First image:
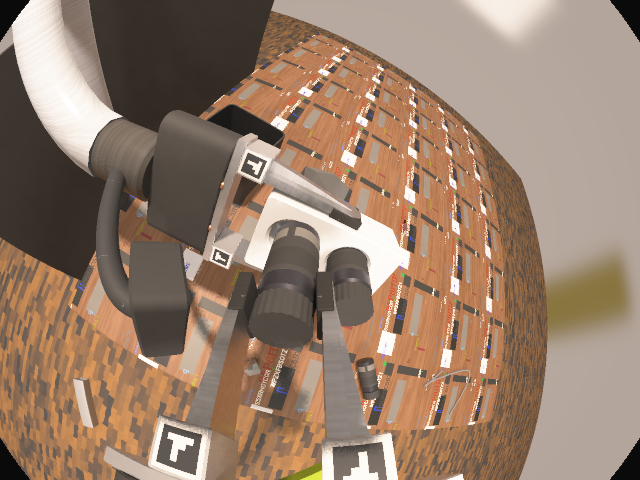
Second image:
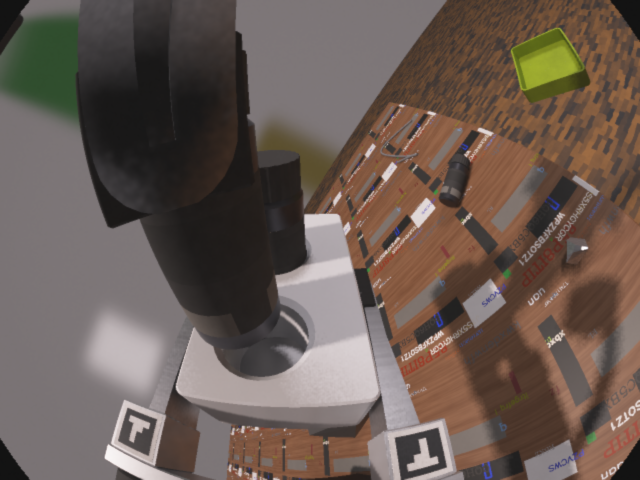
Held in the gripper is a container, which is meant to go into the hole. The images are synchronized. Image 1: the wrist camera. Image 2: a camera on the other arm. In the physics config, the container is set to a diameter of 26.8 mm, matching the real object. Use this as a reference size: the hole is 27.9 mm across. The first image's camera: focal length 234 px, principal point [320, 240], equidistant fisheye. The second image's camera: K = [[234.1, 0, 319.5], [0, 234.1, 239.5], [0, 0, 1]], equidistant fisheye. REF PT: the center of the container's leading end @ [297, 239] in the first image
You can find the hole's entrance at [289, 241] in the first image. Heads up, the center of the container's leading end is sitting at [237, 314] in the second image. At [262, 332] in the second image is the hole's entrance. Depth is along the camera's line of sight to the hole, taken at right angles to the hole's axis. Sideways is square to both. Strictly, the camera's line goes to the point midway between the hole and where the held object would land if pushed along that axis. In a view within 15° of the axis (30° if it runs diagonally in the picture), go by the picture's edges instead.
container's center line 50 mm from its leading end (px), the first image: [285, 303]
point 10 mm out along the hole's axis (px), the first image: [287, 251]
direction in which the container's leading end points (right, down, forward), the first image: [0.03, -0.55, 0.83]
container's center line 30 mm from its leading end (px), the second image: [207, 228]
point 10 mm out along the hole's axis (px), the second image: [255, 312]
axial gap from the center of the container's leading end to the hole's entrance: 4.9 mm
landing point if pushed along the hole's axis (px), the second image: [241, 324]
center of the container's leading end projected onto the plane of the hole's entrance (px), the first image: [298, 235]
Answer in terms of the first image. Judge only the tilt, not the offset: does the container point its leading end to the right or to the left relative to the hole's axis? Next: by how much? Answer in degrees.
0°
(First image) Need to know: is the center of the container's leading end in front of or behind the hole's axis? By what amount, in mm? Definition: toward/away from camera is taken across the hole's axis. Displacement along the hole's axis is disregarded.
in front, 6.3 mm
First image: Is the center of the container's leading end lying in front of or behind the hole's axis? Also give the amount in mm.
in front, 6.3 mm
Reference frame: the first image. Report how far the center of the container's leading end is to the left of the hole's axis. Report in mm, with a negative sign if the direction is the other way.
-4.4
